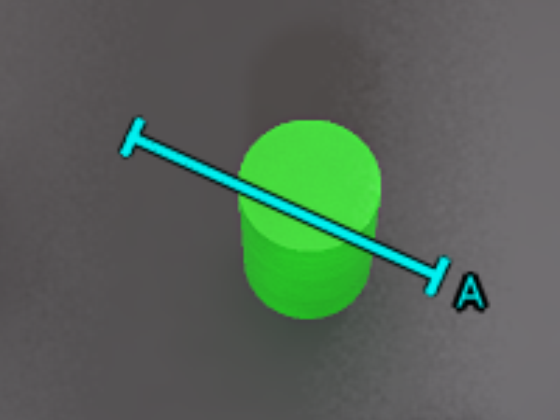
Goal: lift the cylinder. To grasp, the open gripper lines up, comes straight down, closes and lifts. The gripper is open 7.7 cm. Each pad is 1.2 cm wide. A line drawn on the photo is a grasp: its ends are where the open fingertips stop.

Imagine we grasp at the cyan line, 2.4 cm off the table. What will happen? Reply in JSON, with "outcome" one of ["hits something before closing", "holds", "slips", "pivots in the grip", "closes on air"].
{"outcome": "holds"}
